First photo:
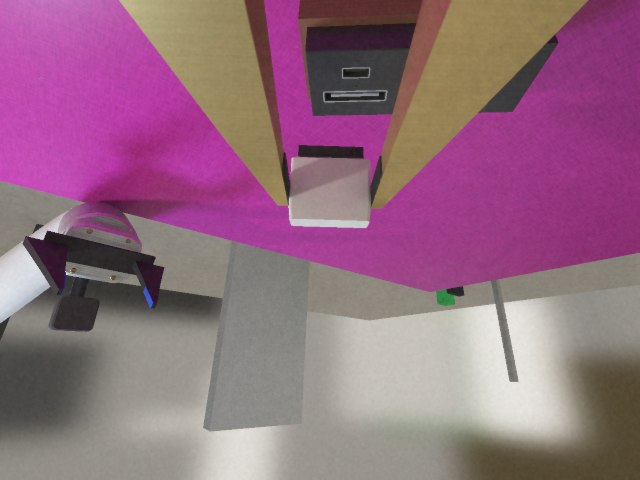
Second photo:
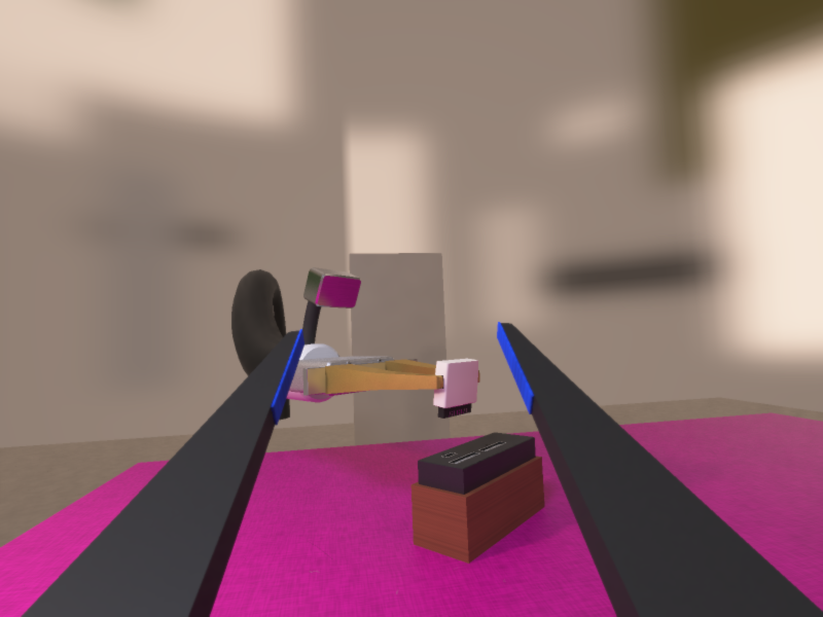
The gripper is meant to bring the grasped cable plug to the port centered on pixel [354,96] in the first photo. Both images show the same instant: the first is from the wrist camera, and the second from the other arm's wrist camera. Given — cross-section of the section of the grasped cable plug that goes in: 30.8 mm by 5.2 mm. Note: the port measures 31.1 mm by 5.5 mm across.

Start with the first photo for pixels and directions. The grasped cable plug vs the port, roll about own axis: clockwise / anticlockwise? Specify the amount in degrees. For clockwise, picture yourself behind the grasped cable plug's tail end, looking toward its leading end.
clockwise, 4°
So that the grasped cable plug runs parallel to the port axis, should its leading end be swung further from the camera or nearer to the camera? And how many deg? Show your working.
Leading end at (330, 148)
30 mm back along its center line: (329, 207)
If it were straight, that would be at (329, 203)
The difference has a component of 4.2 px further from the camera
At about 1.08 px/mm, that's 4.2 / 1.08 = 3.9 mm
Its tail end leans asin(3.9 / 30) = 7° that way, so its leading end points nearer to the camera
So: further, 7°
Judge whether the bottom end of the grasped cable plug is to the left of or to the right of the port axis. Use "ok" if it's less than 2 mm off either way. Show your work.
Leading end at (330, 148), port at (354, 96)
Gap along the axis ≈ 32.2 mm
Pushed straight in, it lands at (332, 98)
Its miss has a component of 22.6 px to the left
Scale that way ≈ 1.94 px/mm
Offset = 22.6 / 1.94 = 11.6 mm
So: left
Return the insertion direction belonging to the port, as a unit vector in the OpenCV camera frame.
[0.03, -0.92, 0.39]
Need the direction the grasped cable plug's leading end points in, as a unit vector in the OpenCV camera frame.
[0.03, -0.97, 0.26]
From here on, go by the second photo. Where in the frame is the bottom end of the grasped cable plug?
(454, 414)
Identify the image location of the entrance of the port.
(465, 457)
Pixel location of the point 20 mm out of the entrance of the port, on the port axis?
(463, 429)
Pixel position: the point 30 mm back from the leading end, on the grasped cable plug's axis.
(457, 371)
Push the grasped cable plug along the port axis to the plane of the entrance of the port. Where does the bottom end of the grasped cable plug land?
(457, 461)
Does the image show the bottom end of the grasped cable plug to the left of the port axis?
yes
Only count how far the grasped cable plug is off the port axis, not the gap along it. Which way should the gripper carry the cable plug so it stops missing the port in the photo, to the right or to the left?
It should carry it to the right.
